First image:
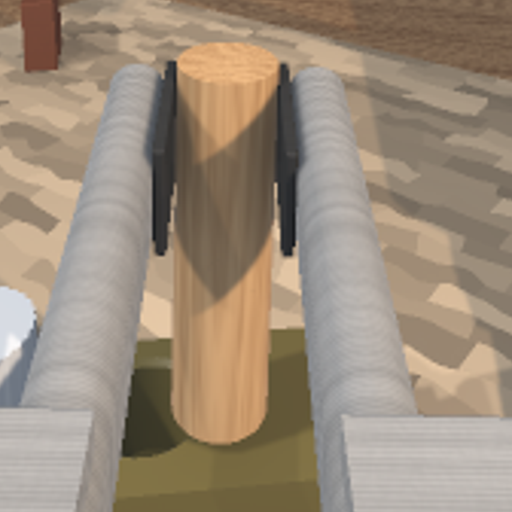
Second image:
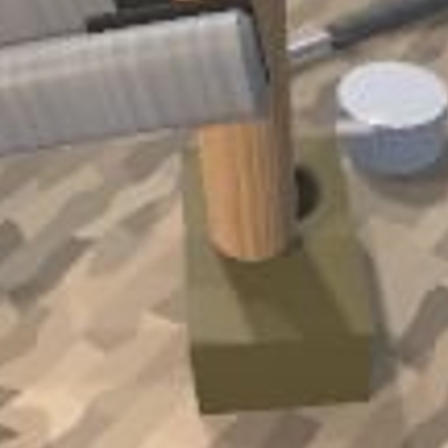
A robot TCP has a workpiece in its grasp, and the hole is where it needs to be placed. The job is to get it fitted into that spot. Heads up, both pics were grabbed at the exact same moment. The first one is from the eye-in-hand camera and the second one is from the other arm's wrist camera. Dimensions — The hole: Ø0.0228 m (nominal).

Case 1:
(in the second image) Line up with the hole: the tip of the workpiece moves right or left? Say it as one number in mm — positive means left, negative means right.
-4.1
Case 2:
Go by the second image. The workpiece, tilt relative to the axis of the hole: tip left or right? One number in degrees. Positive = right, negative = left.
1
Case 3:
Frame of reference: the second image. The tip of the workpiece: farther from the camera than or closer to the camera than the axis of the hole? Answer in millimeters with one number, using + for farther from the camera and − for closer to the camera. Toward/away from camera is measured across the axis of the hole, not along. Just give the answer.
-15.1
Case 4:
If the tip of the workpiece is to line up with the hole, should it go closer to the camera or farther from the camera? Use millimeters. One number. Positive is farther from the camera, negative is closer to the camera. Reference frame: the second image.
15.1
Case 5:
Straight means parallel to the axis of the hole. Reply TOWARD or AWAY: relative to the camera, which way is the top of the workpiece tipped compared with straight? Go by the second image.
TOWARD
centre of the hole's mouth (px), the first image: (145, 403)
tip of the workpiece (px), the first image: (219, 401)
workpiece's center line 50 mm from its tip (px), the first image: (225, 168)
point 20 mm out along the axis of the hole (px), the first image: (140, 314)
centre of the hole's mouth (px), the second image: (270, 190)
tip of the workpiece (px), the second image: (254, 227)
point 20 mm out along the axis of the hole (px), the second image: (266, 124)
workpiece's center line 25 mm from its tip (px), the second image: (246, 145)
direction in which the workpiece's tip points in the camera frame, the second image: [0.08, 0.54, 0.84]
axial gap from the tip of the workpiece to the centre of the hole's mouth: 3.1 mm
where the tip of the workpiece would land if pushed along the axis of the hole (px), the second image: (254, 237)
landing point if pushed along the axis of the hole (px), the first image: (219, 416)
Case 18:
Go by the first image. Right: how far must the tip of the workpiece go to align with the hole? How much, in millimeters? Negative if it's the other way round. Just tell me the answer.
-14.8
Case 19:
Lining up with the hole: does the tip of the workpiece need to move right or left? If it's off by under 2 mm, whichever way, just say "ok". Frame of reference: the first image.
left
